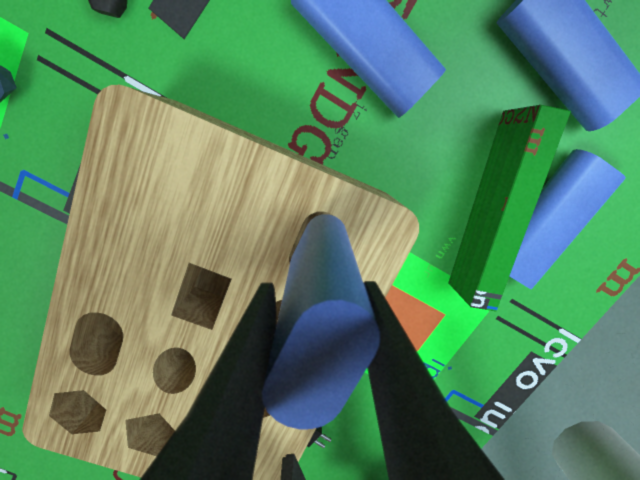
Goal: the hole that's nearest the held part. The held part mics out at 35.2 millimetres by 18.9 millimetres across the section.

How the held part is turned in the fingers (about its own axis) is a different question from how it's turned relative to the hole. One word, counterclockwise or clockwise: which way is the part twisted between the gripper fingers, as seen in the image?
clockwise
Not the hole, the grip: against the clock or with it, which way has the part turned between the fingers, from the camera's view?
with
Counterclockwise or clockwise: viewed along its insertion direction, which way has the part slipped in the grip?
It has slipped clockwise in the grip.
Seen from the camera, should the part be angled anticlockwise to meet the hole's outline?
Yes
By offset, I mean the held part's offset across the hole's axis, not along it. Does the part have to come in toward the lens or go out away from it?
out
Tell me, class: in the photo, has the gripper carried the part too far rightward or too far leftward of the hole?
It has carried it too far rightward.
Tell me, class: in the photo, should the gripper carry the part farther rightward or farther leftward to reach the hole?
It should carry it farther leftward.
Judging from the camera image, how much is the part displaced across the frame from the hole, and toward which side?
1.5 mm toward the right
